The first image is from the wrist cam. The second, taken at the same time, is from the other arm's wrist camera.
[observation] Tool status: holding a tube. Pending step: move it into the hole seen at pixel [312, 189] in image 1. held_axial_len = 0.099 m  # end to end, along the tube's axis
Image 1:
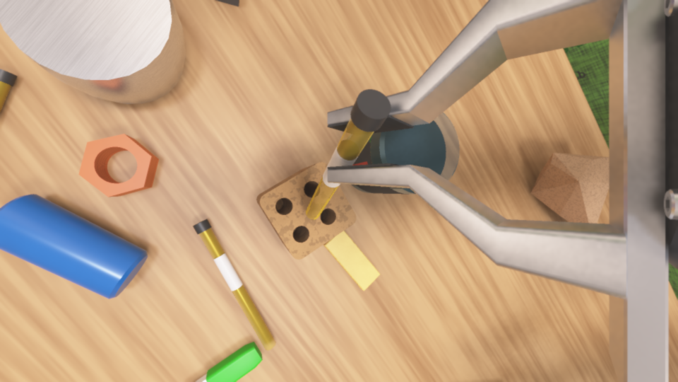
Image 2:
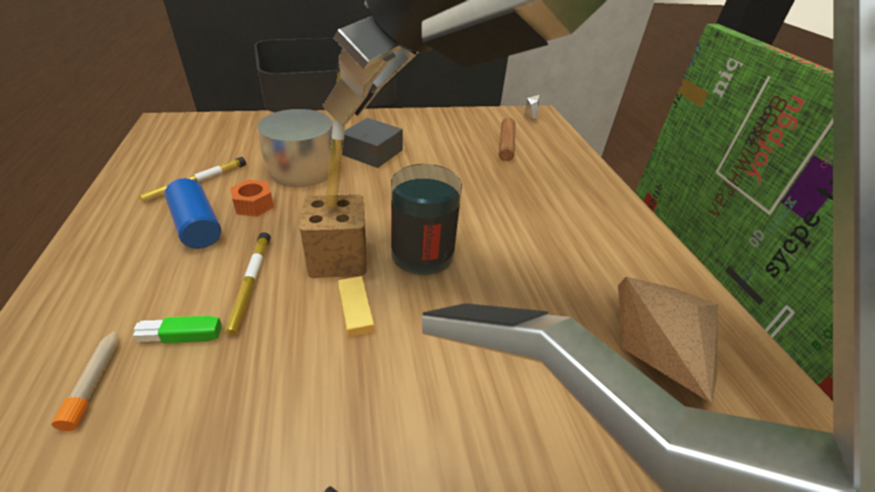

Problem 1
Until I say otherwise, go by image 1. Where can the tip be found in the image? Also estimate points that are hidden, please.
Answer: [312, 213]
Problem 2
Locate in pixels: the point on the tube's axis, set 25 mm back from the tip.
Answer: [321, 198]
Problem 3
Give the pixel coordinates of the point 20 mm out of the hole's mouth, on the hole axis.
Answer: [320, 189]
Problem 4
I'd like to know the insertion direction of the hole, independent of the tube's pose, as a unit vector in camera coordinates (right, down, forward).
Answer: [-0.30, 0.00, 0.95]
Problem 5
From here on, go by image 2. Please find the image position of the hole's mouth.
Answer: [343, 203]
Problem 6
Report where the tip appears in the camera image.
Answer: [331, 206]
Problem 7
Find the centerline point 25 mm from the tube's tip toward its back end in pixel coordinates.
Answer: [334, 172]
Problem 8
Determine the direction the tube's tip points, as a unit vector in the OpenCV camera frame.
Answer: [-0.17, 0.93, 0.33]
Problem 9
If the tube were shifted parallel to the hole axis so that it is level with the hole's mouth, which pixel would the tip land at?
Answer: [332, 212]
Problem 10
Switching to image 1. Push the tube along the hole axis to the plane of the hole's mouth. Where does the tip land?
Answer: [310, 212]
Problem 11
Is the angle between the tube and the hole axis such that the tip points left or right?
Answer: Right
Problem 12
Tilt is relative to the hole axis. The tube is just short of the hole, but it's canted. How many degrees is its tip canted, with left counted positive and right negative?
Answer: -2°
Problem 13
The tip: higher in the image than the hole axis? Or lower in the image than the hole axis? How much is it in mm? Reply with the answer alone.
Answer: 13.5 mm lower
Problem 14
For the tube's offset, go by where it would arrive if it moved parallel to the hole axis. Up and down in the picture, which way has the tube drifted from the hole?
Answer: Down
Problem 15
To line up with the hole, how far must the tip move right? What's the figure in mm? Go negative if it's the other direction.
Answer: +0.9
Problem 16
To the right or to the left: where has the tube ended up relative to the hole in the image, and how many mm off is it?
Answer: To the left, 0.9 mm
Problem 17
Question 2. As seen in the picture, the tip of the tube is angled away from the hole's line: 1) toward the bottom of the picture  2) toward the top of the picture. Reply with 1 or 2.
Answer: 1
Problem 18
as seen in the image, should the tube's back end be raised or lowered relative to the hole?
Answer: it should be lowered.
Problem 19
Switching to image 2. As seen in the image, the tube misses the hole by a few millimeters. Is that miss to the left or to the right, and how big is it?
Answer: To the left, 8.8 mm
